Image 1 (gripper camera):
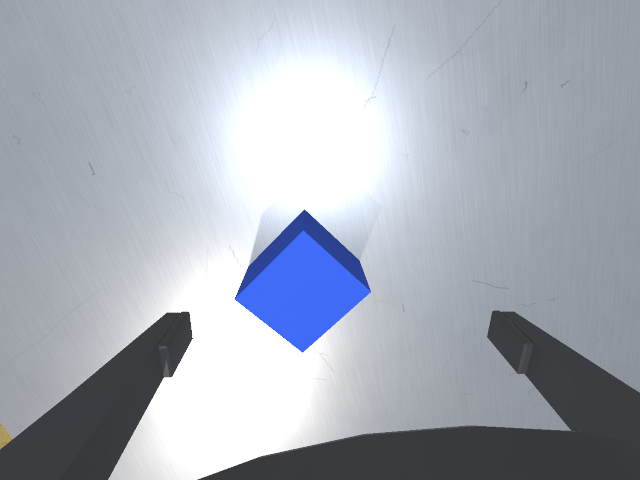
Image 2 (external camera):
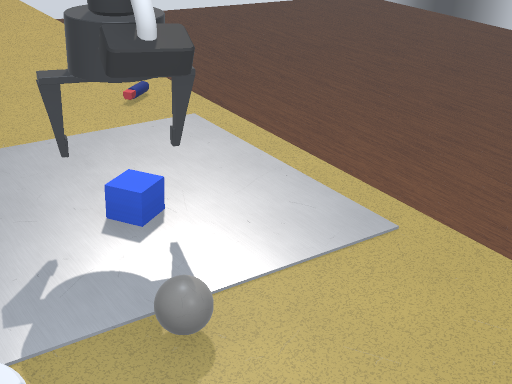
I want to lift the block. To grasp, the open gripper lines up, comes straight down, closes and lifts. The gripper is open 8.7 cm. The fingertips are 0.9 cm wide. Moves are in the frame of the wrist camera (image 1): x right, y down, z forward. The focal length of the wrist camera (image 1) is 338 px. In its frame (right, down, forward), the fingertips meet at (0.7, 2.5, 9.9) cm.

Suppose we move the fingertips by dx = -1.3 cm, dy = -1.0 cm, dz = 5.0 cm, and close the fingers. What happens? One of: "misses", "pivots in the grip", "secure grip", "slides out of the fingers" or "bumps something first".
secure grip

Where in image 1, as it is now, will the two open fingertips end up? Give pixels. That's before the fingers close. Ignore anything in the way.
(206, 273) and (404, 273)

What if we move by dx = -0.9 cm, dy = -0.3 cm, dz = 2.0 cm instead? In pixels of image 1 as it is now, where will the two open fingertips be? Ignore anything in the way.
(188, 302) and (435, 301)

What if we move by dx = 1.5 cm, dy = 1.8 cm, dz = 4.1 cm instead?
(265, 344) and (474, 342)

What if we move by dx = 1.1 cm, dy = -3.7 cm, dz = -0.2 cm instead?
(229, 194) and (531, 197)

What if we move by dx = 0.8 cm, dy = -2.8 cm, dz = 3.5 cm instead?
(246, 230) and (464, 231)

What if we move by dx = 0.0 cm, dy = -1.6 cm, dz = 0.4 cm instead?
(196, 268) and (482, 269)
